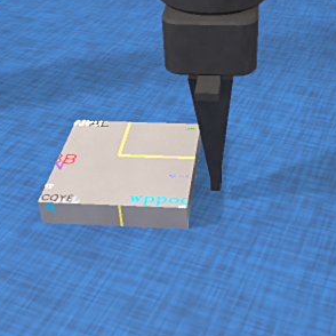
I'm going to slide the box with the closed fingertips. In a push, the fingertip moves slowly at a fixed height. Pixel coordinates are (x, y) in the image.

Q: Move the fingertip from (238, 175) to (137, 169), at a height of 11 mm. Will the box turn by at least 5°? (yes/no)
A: no
